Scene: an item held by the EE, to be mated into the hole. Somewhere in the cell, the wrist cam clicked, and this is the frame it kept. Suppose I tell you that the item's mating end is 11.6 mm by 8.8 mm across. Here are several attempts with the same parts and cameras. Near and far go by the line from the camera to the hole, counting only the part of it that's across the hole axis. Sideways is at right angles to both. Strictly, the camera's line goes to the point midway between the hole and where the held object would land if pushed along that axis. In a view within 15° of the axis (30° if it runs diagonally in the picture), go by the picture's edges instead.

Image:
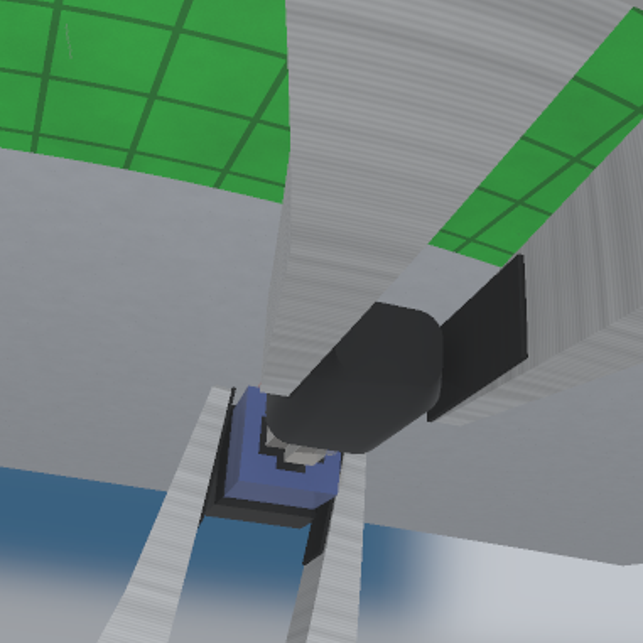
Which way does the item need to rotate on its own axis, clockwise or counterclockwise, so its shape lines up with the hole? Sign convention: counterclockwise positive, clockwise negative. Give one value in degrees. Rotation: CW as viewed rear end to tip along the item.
0

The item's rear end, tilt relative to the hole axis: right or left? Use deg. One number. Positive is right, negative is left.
0
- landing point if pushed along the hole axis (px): [293, 439]

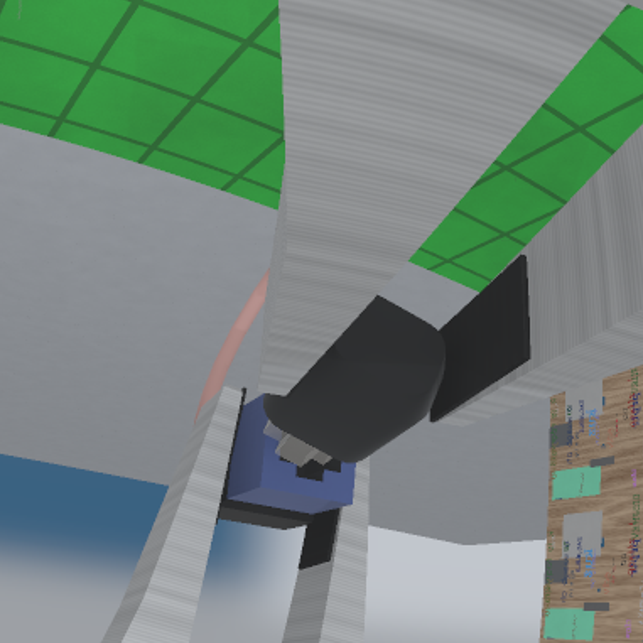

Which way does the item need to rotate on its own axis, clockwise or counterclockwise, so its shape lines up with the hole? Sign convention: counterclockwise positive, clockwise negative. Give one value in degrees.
20

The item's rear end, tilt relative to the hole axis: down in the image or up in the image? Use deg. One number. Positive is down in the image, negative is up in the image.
-7
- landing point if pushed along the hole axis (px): [293, 435]

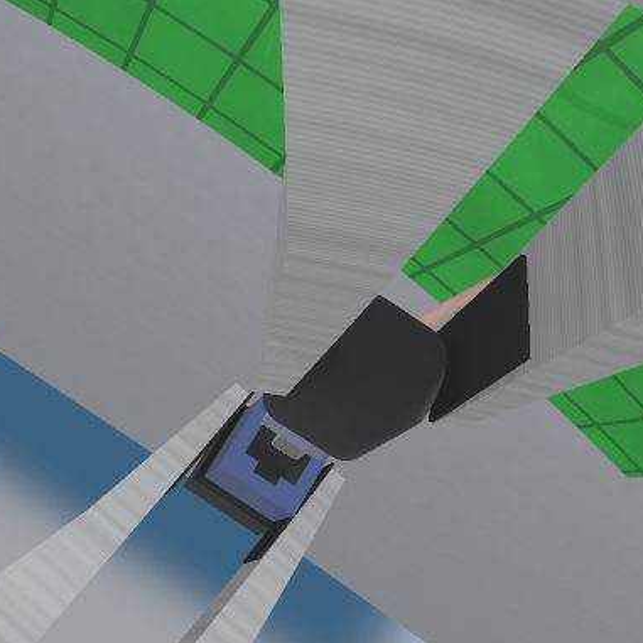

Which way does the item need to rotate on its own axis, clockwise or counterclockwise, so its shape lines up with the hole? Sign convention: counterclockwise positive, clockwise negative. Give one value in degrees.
-1

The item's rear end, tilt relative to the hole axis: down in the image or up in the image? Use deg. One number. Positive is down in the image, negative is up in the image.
-3
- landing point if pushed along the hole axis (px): [263, 447]

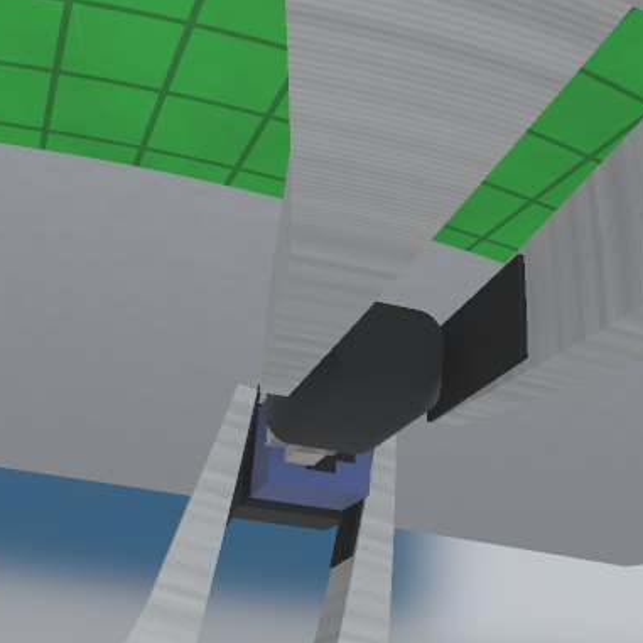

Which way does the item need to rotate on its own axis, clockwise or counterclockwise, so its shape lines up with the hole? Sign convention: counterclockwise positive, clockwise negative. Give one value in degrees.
0

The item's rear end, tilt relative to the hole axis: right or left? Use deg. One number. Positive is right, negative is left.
0
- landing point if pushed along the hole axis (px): [300, 432]

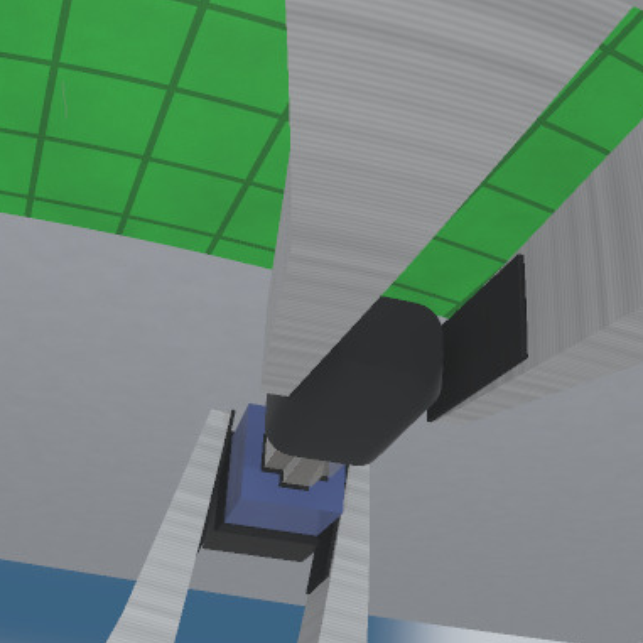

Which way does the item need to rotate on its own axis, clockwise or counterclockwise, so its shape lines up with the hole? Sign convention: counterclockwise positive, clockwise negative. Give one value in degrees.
0

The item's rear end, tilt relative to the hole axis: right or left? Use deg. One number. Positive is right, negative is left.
0
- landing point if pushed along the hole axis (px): [295, 458]

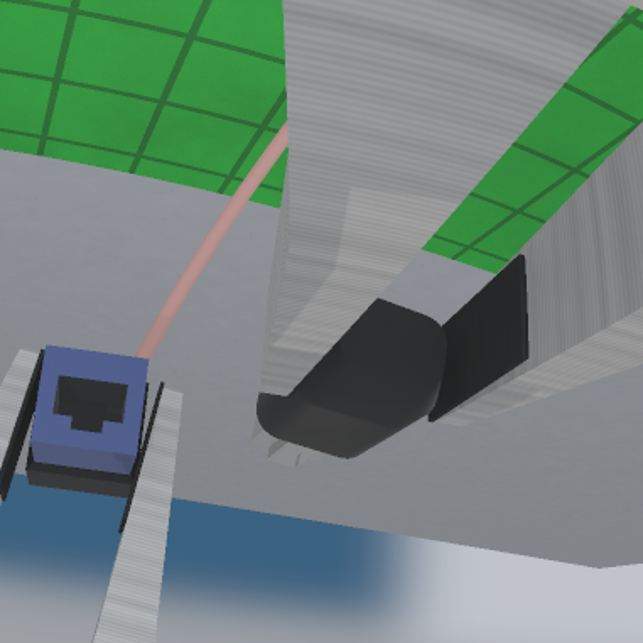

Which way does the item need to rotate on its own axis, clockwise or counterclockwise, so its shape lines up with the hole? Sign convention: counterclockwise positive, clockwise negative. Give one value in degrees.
7

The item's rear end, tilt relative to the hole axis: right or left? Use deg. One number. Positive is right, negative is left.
2
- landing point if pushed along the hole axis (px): [282, 436]

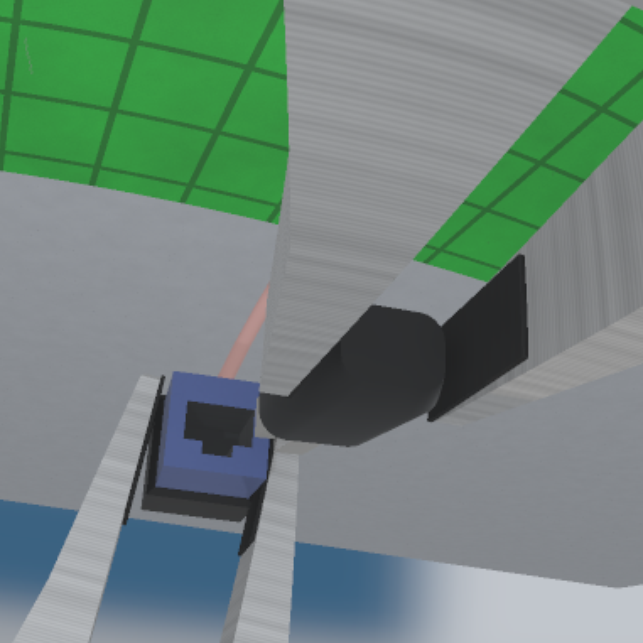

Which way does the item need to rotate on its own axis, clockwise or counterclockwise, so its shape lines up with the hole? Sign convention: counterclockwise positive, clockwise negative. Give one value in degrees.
-3

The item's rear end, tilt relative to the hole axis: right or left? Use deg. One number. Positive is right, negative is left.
3
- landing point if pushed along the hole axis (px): [282, 429]

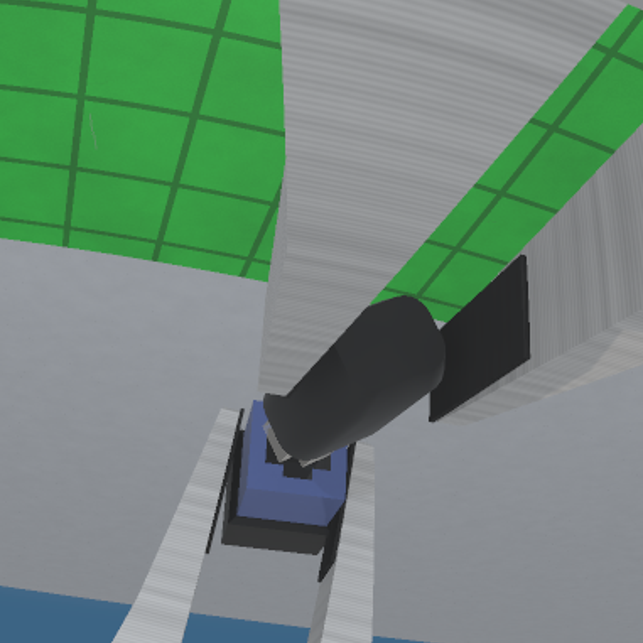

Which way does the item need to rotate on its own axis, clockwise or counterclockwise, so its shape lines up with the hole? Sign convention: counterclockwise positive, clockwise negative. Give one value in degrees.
-31

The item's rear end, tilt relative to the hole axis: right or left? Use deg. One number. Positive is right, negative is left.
7
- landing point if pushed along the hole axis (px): [291, 452]
